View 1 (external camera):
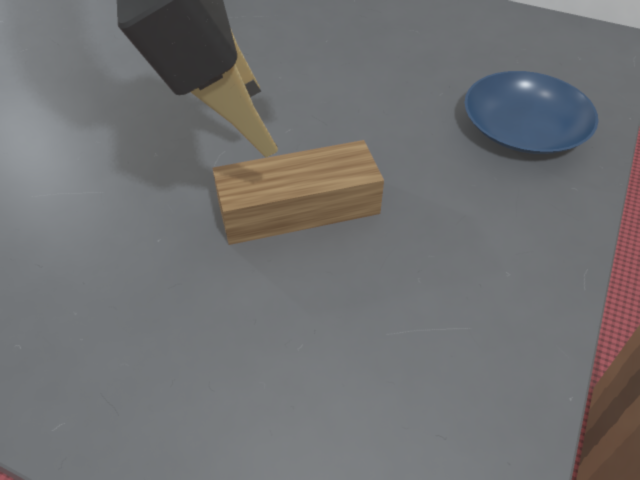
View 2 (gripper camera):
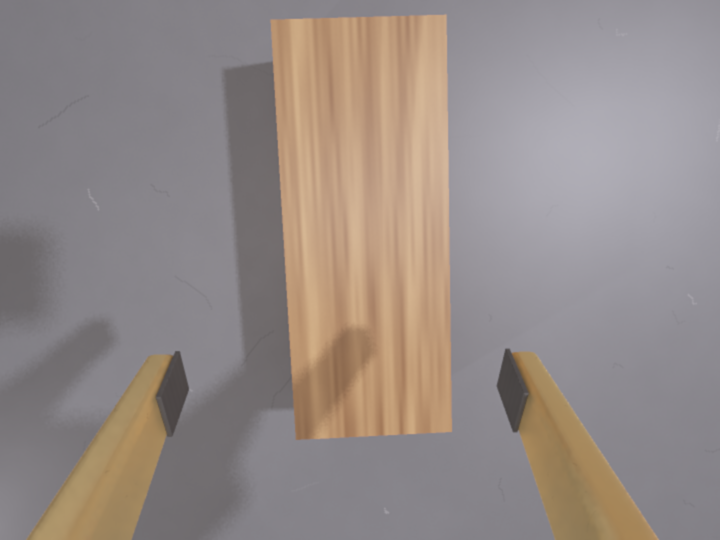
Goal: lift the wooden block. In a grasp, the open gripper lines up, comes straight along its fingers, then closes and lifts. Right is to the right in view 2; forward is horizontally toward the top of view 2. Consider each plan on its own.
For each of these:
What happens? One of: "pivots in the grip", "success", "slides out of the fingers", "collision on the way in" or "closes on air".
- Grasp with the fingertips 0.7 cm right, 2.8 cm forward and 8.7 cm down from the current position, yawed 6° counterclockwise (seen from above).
success
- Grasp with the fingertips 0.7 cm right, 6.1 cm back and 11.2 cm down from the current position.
collision on the way in
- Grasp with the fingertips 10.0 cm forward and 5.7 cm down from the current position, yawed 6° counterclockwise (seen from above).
closes on air
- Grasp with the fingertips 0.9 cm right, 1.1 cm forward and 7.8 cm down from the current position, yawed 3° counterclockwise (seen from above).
success
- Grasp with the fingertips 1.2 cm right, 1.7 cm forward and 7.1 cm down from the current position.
success
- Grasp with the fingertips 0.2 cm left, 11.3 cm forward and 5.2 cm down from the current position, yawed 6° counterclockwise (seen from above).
closes on air
